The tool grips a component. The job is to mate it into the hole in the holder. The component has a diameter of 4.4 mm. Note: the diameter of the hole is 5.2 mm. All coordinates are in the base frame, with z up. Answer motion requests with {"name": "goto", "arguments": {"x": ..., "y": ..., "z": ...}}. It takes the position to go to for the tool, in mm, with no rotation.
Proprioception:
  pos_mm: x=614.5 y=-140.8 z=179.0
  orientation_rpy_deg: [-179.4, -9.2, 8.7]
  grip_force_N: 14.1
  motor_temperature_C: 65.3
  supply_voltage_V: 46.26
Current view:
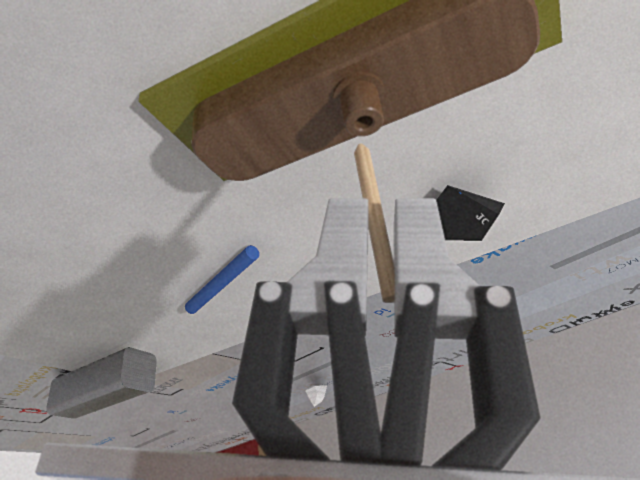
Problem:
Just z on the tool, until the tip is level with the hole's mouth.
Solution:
{"name": "goto", "arguments": {"x": 614.5, "y": -140.8, "z": 169.3}}
